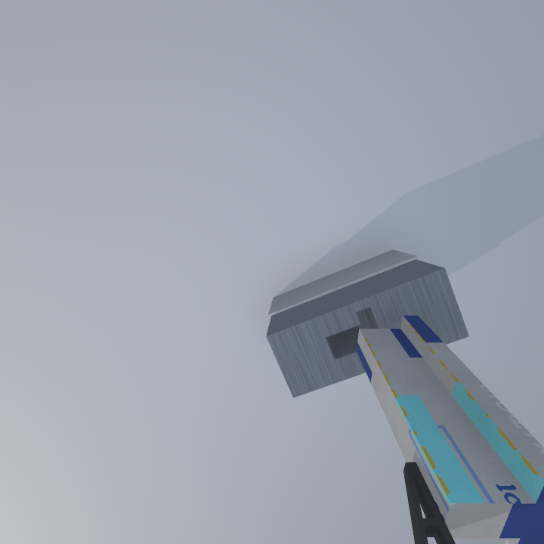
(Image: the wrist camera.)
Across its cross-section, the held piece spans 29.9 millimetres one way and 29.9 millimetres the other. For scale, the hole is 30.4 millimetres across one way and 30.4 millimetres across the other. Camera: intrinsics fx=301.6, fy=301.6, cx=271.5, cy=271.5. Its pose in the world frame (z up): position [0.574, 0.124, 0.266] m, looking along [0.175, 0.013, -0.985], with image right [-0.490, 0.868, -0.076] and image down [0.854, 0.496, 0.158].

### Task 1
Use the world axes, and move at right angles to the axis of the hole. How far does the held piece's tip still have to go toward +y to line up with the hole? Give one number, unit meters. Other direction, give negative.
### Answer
-0.0088
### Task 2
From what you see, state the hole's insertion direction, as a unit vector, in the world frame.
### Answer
[0.00, 0.00, -1.00]
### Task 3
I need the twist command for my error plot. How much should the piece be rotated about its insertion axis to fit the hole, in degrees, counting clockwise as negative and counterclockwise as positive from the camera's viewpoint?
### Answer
23.9°
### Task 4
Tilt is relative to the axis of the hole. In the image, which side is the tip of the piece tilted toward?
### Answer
Left
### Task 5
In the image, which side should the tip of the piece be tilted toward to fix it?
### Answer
Right
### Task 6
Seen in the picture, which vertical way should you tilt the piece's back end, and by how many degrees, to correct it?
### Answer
Up, 10.8°
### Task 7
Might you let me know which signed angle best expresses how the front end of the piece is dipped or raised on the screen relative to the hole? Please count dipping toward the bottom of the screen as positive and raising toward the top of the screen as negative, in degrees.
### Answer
-10.8°
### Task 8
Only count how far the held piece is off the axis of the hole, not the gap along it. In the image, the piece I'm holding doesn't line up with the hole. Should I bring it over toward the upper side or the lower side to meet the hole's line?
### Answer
lower
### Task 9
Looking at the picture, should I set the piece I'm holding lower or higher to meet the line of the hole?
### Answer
lower
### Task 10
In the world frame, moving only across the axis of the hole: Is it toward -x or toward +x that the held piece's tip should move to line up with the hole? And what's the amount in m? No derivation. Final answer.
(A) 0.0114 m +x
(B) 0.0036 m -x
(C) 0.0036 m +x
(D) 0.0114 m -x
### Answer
A
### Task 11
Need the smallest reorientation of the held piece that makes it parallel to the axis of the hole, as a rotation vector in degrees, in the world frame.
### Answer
[9, -7, 0]
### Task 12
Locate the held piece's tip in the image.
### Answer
(385, 340)
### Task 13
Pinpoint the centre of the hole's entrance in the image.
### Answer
(355, 339)
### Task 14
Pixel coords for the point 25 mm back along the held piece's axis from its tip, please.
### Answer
(404, 370)
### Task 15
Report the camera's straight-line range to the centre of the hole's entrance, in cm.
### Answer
18.9 cm
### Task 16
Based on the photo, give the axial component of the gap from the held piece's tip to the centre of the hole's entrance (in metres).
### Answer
0.0133
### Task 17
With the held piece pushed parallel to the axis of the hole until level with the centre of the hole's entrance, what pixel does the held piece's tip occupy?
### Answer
(378, 331)
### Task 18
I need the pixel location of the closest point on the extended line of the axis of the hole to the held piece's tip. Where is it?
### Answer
(359, 349)
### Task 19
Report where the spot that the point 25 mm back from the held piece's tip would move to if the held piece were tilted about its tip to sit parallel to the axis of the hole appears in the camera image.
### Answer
(401, 360)
